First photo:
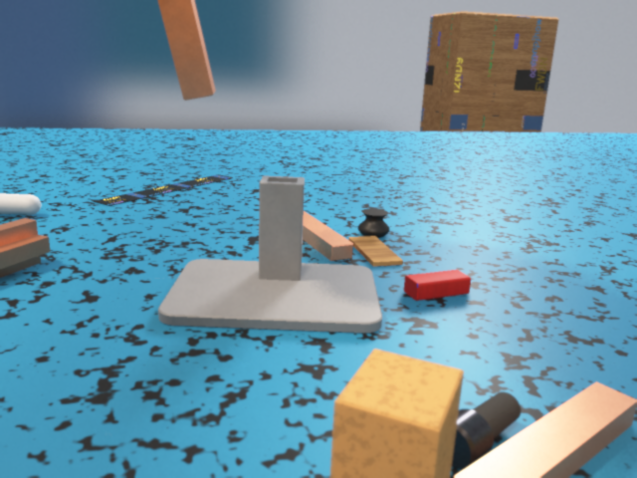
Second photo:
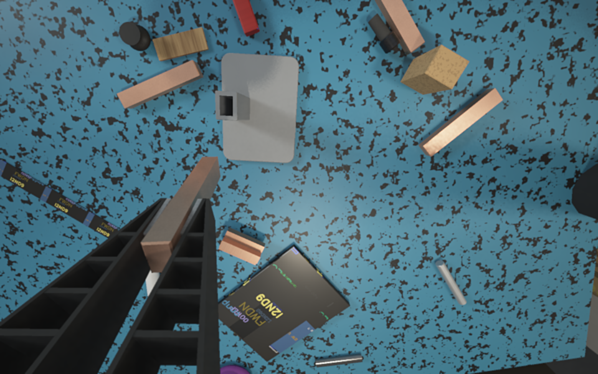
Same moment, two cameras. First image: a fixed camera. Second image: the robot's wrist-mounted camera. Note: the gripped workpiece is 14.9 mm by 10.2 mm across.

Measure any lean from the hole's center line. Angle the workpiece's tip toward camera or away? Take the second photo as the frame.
toward

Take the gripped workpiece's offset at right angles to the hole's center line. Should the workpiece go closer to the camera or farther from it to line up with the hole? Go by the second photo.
Closer

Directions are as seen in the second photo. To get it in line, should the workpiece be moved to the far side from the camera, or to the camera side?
To the camera side, 8.7 mm.

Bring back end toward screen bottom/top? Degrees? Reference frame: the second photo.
Toward screen top, 13°

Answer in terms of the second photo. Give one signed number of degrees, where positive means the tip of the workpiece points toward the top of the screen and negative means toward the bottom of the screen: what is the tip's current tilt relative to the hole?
13

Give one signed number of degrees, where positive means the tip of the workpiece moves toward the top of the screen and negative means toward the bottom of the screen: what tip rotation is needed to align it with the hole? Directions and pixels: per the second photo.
-13

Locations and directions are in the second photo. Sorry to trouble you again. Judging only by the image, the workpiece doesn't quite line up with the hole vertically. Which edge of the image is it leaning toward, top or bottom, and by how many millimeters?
Bottom, 41.2 mm
